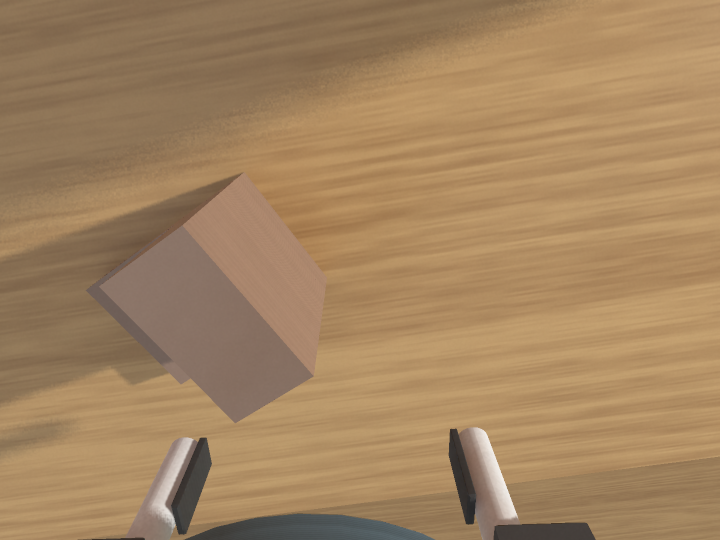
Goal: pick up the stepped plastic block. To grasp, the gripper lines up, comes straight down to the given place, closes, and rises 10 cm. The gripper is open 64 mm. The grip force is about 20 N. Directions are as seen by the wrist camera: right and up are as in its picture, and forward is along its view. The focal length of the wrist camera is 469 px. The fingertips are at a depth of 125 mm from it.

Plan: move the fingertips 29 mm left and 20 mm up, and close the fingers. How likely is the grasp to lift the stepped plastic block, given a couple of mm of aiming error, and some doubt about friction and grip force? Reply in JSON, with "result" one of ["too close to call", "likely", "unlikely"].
{"result": "unlikely"}

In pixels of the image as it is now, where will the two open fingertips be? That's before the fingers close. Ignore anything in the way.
(100, 374) and (339, 365)

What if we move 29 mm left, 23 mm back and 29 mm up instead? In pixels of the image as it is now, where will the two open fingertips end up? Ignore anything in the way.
(45, 360) and (338, 349)

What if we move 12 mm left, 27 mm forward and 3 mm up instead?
(200, 410) and (397, 403)

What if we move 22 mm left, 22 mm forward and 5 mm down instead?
(161, 440) and (365, 433)
